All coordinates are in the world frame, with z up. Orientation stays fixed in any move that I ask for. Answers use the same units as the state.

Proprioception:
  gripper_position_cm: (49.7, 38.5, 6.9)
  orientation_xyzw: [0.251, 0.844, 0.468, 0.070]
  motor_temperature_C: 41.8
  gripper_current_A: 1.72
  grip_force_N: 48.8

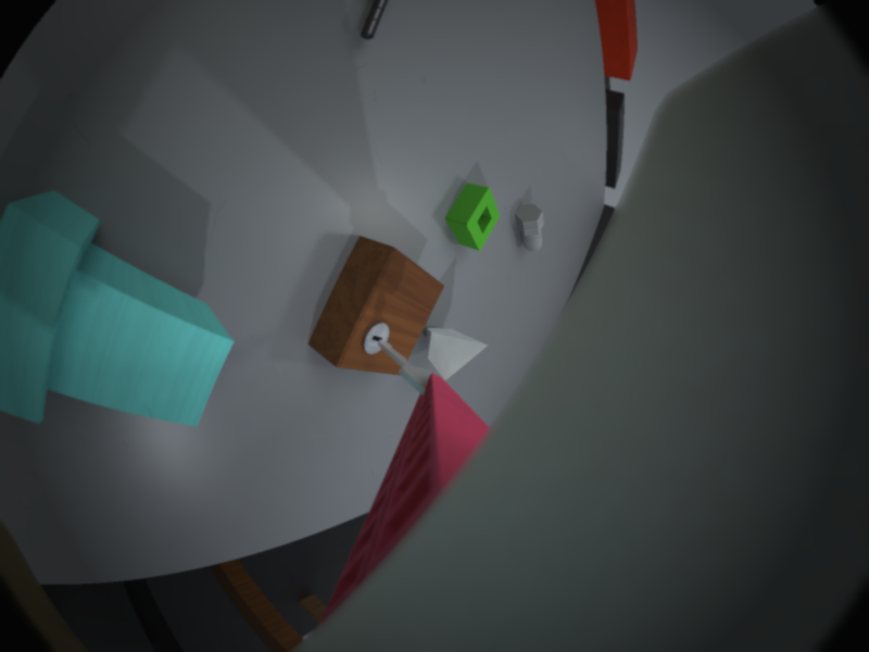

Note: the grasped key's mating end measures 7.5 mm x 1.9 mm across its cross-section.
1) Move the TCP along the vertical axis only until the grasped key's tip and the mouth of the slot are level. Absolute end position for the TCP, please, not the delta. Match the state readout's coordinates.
(49.7, 38.5, 6.6)
